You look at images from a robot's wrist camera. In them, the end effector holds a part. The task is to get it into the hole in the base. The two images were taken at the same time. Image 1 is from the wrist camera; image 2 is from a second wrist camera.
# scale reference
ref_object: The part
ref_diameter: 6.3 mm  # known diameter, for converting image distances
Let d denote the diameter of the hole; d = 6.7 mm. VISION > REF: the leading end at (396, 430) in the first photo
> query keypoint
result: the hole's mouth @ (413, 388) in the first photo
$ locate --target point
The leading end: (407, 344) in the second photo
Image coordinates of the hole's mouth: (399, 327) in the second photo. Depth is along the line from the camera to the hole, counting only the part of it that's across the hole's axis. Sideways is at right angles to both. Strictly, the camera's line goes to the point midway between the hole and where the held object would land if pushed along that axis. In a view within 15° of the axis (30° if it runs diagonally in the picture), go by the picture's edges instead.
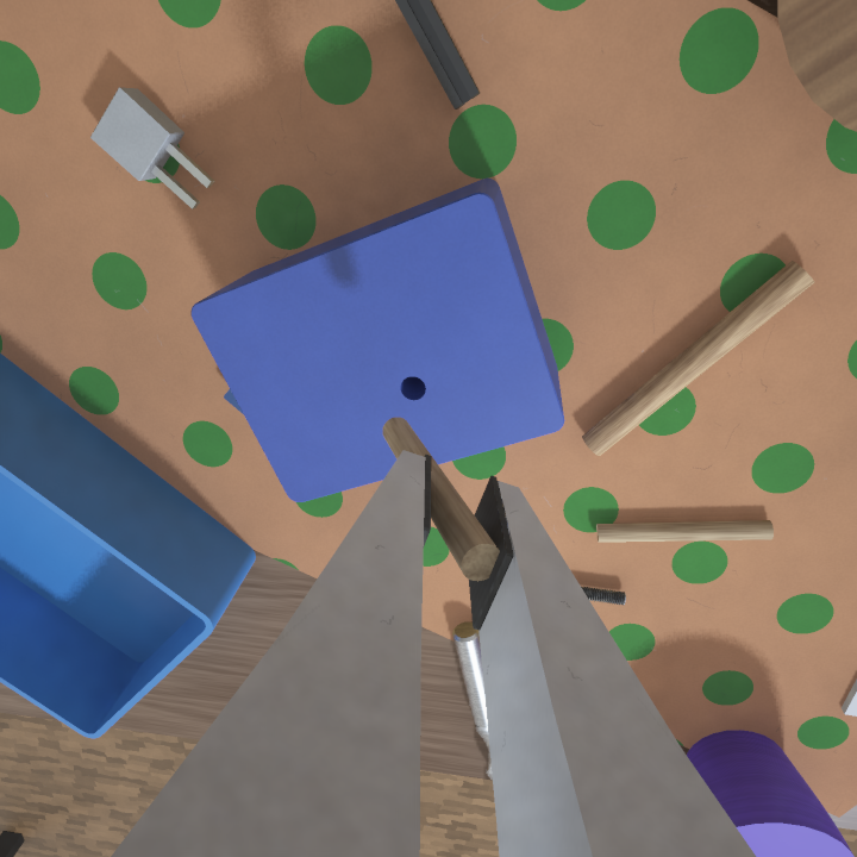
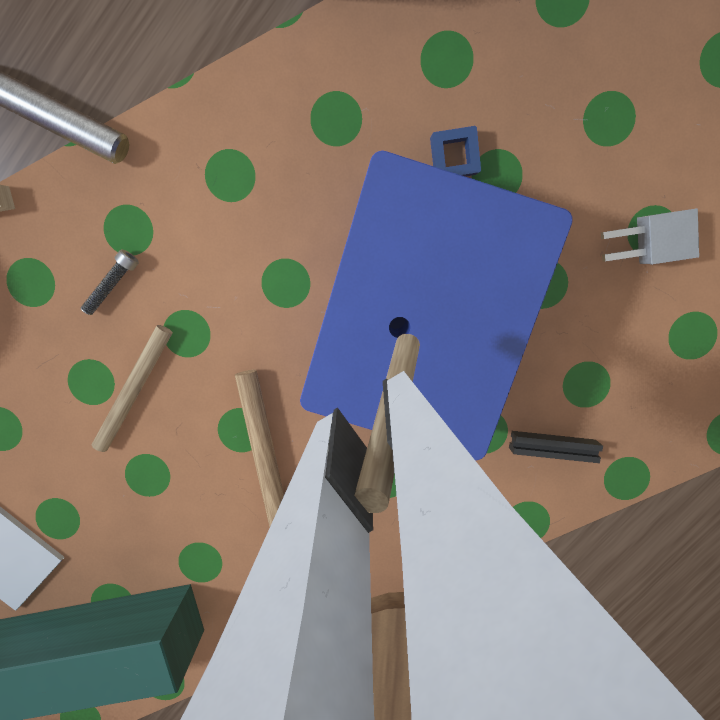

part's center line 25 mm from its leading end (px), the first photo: (426, 476)
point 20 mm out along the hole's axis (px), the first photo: (400, 420)
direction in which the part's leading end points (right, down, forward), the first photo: [-0.27, -0.35, 0.90]
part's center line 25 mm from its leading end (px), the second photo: (394, 400)
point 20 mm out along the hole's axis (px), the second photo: (404, 337)
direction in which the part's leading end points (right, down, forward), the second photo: [0.19, -0.53, 0.83]
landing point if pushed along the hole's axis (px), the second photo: (401, 330)
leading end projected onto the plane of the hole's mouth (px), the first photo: (414, 385)
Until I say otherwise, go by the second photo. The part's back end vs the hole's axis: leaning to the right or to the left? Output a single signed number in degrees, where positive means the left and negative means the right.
10
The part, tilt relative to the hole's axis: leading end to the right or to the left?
right
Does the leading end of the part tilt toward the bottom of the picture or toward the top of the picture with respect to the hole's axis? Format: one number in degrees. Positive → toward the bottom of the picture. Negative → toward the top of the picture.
-21
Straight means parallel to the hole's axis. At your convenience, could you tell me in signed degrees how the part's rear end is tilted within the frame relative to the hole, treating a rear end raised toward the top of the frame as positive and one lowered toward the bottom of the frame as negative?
-21°
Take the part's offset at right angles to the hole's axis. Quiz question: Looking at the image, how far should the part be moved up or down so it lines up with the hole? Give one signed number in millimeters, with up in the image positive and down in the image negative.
+0.8 mm
